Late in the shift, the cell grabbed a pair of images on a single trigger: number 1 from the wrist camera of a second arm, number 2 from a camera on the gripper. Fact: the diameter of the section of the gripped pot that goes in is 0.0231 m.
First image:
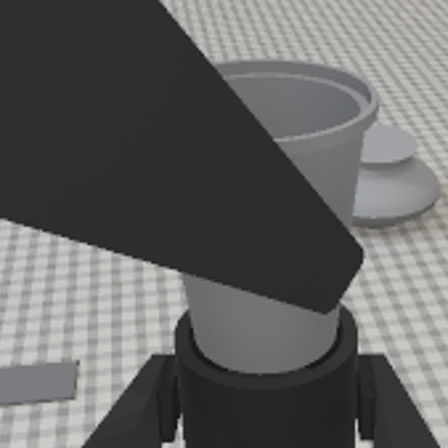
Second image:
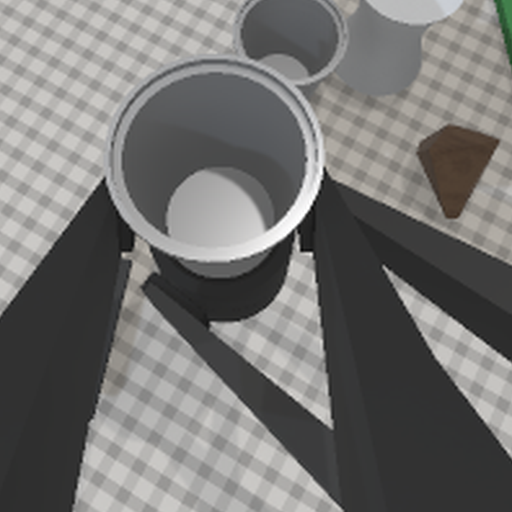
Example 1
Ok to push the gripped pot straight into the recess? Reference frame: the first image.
Yes. It's lined up and straight, so slide it straight in.
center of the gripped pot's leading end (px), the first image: (265, 329)
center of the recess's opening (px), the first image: (265, 330)
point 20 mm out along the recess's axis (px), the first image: (261, 221)
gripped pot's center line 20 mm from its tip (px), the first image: (261, 220)
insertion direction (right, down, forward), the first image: [0.02, 0.87, 0.50]
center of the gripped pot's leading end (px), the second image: (220, 219)
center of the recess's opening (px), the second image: (220, 219)
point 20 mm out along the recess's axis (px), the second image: (217, 189)
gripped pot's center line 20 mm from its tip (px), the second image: (217, 189)
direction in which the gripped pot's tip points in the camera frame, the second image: [0.03, 0.43, 0.90]
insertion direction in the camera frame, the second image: [0.03, 0.43, 0.90]
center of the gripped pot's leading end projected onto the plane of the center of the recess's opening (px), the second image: (220, 219)
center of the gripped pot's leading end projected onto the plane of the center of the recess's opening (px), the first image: (265, 330)
